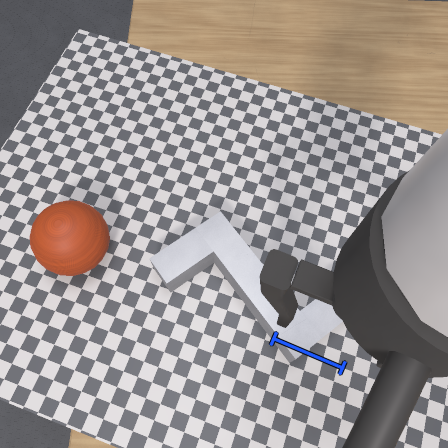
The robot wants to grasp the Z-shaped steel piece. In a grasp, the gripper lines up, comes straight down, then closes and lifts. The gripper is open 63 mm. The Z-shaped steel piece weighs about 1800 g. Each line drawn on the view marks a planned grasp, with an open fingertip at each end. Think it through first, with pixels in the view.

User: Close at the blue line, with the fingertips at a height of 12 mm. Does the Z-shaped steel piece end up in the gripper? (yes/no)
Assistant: Open fingertips: (273, 338) and (342, 367)
Way in: a finger hits the Z-shaped steel piece at (271, 325).
Answer: no
